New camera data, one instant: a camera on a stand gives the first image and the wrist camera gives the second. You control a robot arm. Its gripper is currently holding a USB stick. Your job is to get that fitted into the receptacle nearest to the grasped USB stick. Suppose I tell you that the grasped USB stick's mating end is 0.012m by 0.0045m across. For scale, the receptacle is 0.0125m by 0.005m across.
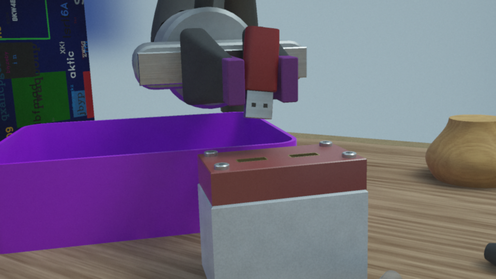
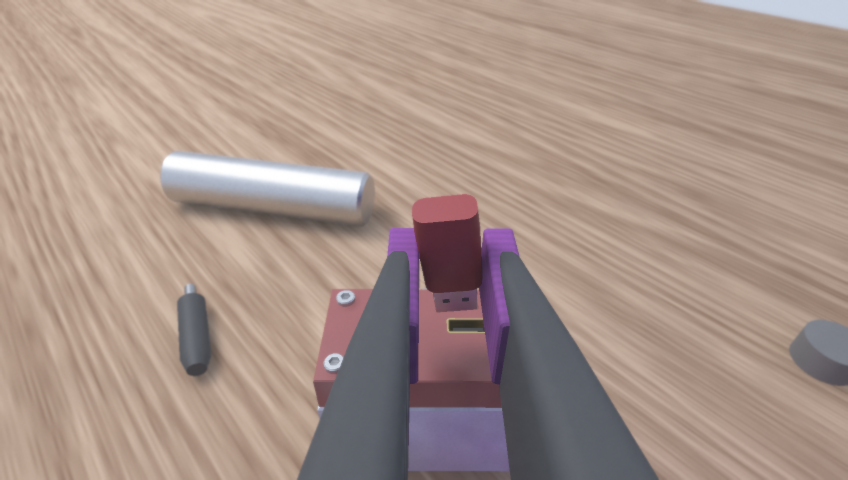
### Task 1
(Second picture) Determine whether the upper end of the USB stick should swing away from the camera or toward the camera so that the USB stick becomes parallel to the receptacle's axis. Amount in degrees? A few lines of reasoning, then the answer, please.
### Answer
If it were straight, the USB stick would be seen about 43° from end-on
It's seen about 33° from end-on
Its upper end leans 43 - 33 = 10° toward the camera, so its tip points away from the camera
So: 10° away
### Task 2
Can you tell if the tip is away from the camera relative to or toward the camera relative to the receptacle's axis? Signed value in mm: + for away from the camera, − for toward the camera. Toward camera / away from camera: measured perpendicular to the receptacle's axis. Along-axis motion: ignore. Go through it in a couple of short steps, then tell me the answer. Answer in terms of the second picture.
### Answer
The second picture: tip at [456, 304], receptacle at [468, 325]
The first picture: tip at [257, 118], receptacle at [251, 159]
Let g be the gap along the axis, d the offset away from the second picture's camera, and s the offset to the right in the second picture
s ≈ -3.9 mm
In the second picture it looks 5.5 mm out along the axis: 0.65 g + 0.76 d + 0.01 s = 5.5
In the first picture it looks 17.9 mm out along the axis: 0.97 g - 0.22 d - 0.02 s = 17.9
Solving: g = 16.8 mm, d = -7.1 mm
So: -7.1
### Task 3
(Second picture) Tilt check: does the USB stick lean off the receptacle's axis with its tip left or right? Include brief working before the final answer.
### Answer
Tip at [456, 304]
30 mm back along its center line: [448, 235]
If it were straight, that would be at [463, 221]
The difference has a component of 13.5 px left
At about 4.14 px/mm, that's 13.5 / 4.14 = 3.3 mm
Its upper end leans asin(3.3 / 30) = 6° that way, so its tip points right
So: right
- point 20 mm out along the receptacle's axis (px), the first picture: [250, 113]
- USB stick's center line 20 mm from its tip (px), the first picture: [260, 72]
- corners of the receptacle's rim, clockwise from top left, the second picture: [448, 319], [486, 319], [488, 331], [448, 331]
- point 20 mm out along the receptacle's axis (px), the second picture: [472, 280]
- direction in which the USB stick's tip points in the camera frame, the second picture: [0.12, 0.65, 0.75]
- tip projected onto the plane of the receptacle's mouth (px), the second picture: [453, 341]
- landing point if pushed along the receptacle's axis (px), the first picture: [258, 155]
